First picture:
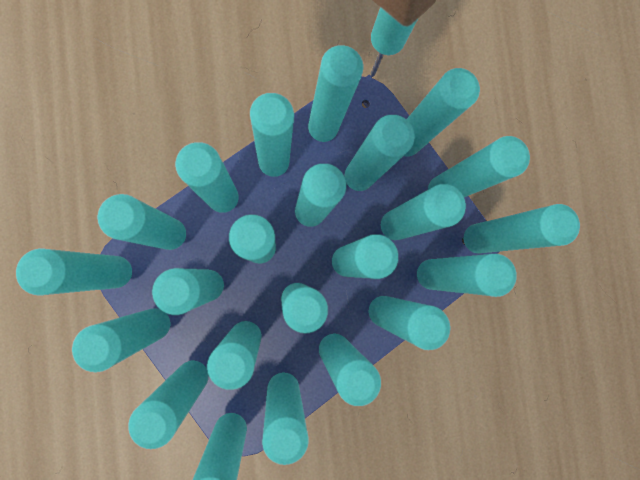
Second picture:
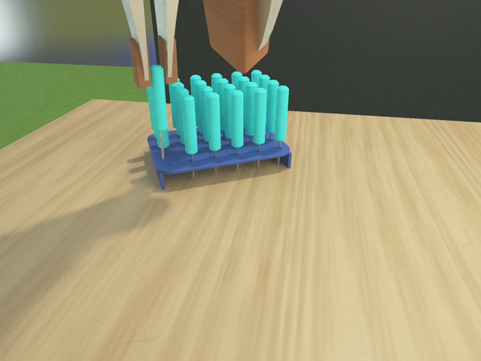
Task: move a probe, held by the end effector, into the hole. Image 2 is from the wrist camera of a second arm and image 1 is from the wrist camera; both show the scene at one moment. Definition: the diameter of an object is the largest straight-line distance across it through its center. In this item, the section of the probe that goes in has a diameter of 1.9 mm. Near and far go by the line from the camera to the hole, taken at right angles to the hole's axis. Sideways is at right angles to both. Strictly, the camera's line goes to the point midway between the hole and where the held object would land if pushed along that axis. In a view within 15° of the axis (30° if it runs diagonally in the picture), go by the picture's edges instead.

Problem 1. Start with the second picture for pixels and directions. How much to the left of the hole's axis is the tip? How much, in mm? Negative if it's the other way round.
4.0

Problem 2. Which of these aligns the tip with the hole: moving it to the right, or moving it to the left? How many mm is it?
4.0 mm right

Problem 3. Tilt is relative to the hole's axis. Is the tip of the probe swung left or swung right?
It's swung left.

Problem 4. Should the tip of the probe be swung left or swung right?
It should be swung right.

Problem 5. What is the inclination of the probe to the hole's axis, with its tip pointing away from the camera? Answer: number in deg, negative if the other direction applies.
0

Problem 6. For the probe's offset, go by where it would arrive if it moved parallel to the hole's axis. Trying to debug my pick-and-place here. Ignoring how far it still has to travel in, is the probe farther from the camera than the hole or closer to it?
Closer

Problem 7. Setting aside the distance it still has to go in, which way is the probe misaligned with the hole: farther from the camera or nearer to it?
Nearer

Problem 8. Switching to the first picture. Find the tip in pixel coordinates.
[371, 77]

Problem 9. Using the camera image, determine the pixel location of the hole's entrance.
[366, 103]

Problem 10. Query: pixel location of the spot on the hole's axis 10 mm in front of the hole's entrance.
[371, 93]

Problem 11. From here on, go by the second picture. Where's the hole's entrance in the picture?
[168, 164]

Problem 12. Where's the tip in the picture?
[163, 159]

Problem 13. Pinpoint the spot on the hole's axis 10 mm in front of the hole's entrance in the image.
[167, 154]

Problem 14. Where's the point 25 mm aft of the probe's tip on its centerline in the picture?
[161, 133]

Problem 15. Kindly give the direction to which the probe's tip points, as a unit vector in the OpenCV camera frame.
[-0.03, 0.87, 0.49]

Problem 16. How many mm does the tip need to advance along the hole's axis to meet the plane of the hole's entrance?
8.3 mm

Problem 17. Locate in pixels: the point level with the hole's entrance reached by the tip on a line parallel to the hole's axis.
[164, 168]

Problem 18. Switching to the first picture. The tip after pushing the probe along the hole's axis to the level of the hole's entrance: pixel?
[367, 86]

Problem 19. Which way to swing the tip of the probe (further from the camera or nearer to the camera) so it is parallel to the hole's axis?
nearer

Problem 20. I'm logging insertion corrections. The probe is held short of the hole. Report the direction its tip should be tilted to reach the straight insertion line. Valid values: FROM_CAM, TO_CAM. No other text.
TO_CAM
